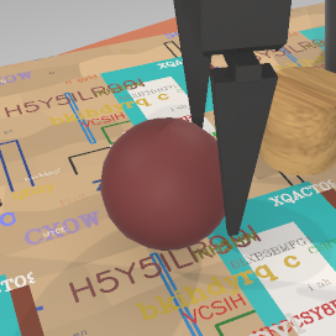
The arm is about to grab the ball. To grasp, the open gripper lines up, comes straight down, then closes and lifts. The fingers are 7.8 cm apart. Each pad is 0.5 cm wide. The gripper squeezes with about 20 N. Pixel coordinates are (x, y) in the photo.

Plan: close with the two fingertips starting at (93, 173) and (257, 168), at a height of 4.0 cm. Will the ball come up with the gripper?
Yes.
